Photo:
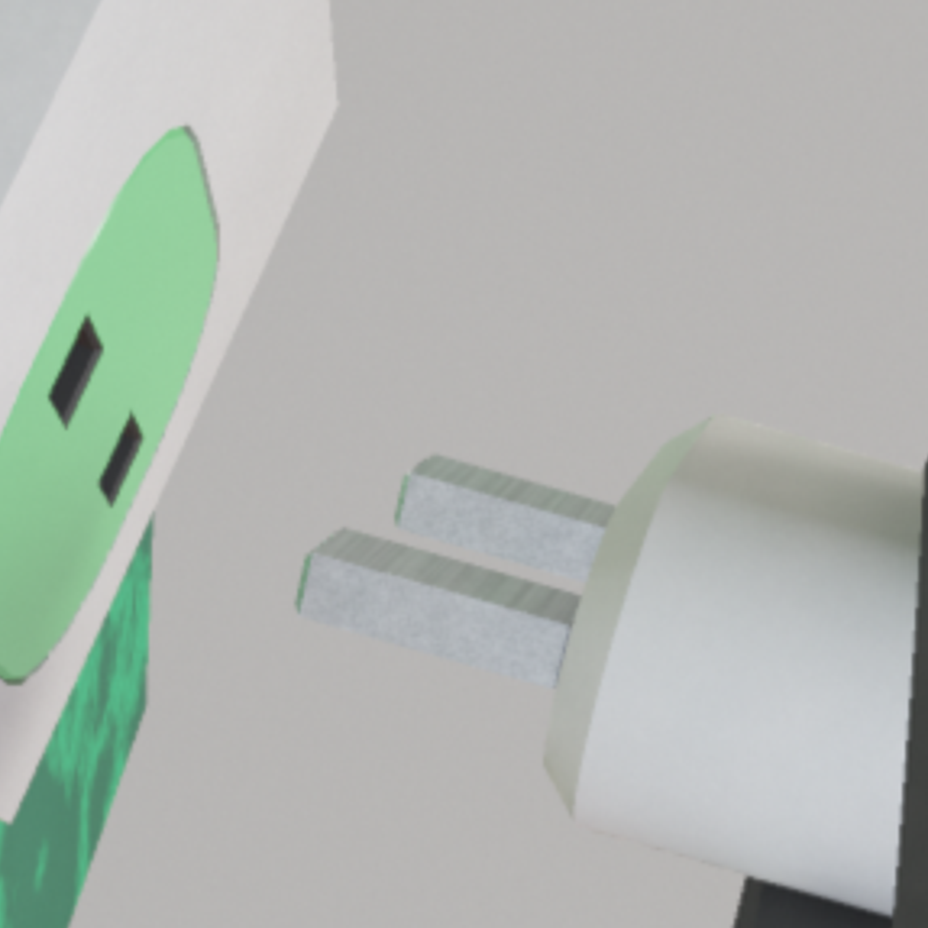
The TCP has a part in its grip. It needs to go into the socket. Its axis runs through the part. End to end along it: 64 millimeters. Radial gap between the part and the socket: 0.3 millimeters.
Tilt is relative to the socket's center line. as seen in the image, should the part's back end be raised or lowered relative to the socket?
it should be lowered.

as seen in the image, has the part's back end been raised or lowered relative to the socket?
it's been raised.

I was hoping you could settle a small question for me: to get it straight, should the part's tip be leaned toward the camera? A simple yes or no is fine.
Yes

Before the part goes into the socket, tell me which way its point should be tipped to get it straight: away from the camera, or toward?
Toward
